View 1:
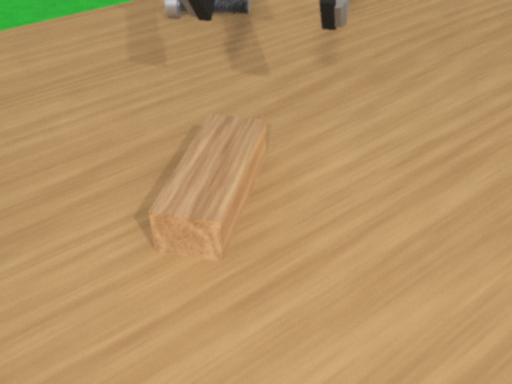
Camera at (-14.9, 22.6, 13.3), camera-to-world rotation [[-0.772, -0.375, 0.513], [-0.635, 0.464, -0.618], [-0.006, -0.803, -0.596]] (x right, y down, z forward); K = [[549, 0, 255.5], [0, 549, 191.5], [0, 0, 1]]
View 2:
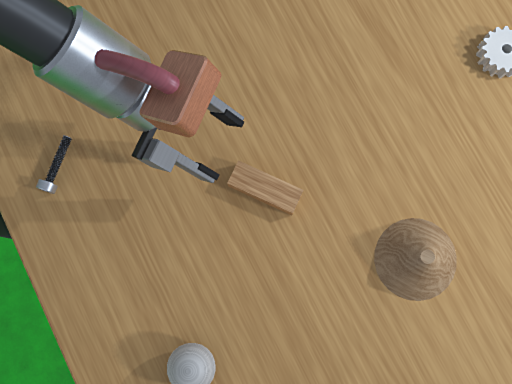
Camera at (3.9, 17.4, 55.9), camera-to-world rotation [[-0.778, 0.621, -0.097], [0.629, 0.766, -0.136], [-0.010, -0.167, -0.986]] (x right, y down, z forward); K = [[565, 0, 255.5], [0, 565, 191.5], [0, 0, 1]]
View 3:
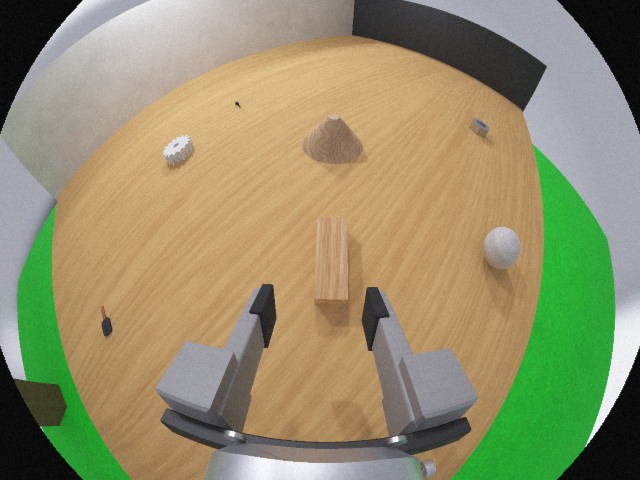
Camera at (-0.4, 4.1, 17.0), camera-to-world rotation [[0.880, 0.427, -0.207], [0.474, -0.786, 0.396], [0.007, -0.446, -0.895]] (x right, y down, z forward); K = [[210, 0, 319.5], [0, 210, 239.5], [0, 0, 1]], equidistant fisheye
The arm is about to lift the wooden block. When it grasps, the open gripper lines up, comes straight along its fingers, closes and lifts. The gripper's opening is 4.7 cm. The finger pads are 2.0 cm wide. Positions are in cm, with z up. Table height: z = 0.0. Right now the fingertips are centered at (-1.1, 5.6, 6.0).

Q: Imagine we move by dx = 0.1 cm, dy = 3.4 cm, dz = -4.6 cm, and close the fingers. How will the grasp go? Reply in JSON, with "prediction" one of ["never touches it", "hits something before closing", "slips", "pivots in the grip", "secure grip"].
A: {"prediction": "secure grip"}

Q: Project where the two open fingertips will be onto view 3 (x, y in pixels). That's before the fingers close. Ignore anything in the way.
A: (310, 274) and (370, 275)

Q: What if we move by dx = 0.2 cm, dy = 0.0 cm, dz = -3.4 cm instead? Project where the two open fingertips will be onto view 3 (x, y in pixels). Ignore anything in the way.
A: (287, 311) and (356, 313)

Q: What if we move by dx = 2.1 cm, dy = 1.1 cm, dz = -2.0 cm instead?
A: (318, 308) and (392, 308)
